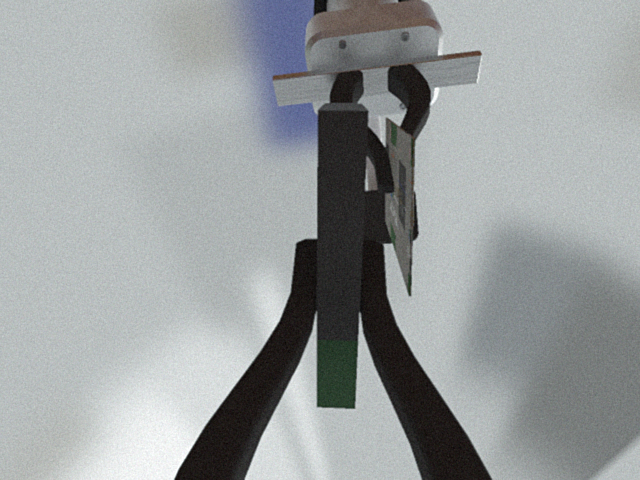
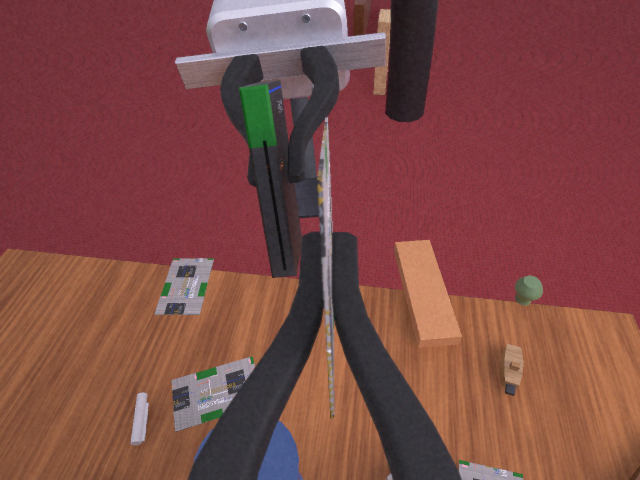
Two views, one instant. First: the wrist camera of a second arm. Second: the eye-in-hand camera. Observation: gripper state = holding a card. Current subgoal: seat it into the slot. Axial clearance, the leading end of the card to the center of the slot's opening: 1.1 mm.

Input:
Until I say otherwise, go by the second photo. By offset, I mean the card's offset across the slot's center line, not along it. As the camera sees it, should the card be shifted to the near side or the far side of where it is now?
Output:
the far side
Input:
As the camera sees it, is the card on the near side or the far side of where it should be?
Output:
the near side
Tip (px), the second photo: (329, 189)
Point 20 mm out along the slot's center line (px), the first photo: (343, 189)
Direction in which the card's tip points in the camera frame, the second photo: [0.02, -0.39, 0.92]
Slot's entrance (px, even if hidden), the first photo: (343, 204)
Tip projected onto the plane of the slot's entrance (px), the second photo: (329, 189)
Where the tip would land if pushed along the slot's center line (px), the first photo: (412, 224)
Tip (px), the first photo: (412, 223)
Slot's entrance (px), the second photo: (275, 209)
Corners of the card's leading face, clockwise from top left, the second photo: (325, 121), (328, 121), (333, 250), (331, 250)
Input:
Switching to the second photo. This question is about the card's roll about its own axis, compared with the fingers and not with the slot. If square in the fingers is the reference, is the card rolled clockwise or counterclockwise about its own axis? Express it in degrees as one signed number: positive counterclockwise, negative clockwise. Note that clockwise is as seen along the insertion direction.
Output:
3.4
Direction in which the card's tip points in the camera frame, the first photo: [-0.05, 0.35, -0.94]
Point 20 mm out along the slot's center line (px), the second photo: (268, 228)
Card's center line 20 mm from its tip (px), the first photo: (403, 206)
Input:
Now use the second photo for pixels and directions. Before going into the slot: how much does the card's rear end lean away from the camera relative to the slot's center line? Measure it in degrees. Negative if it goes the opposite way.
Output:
0.0
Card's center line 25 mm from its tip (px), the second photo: (329, 211)
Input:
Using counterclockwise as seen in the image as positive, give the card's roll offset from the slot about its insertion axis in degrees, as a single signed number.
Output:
-3.4
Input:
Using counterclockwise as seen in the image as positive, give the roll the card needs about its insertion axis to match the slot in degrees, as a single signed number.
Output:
3.4
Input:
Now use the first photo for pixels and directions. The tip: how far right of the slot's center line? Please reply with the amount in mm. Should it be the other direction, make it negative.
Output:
19.4
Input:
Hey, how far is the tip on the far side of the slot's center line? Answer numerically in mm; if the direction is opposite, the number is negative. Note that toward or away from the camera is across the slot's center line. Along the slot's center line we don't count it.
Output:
12.6
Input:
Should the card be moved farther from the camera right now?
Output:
No
